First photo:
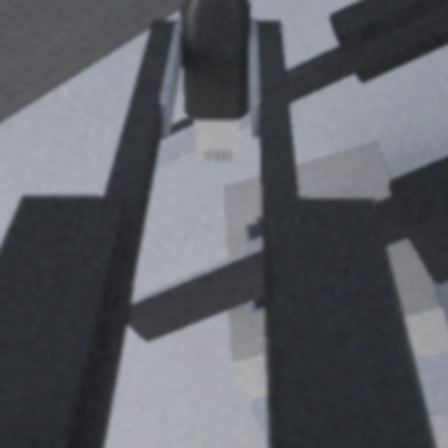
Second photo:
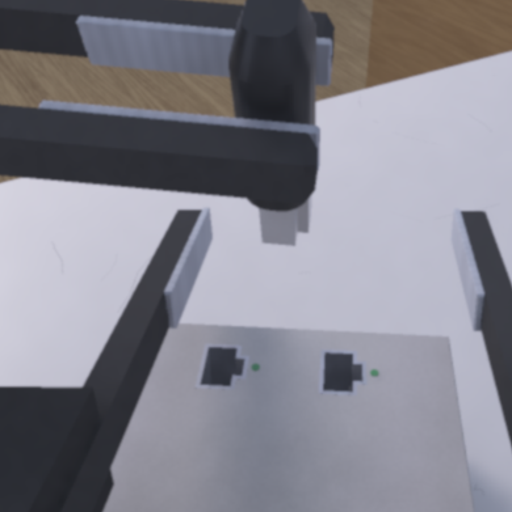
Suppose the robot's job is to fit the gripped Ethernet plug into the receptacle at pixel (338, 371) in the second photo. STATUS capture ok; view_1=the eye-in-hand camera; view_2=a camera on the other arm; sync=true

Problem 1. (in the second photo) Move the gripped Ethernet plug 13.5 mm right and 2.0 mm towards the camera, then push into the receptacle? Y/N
No. Swing the gripped Ethernet plug's upper end 19° away from the camera, pivoting on its bottom. Roll it 3° counterclockwise, as seen from its upper end. Then make that move, and guide it straight in.
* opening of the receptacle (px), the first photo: (266, 227)
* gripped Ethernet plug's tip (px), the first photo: (217, 155)
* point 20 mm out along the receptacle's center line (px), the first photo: (246, 181)
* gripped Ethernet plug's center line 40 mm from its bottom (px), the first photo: (215, 25)
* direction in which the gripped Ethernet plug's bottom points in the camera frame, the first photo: [0.00, 0.88, 0.47]
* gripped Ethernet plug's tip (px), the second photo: (282, 221)
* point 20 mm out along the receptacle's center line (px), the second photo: (343, 309)
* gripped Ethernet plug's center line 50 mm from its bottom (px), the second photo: (272, 19)
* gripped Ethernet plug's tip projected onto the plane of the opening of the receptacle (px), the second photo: (281, 363)
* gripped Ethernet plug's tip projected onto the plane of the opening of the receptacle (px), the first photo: (264, 259)

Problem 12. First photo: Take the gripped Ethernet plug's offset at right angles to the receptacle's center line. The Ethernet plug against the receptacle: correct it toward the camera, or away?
away

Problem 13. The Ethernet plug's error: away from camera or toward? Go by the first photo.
Toward the camera.
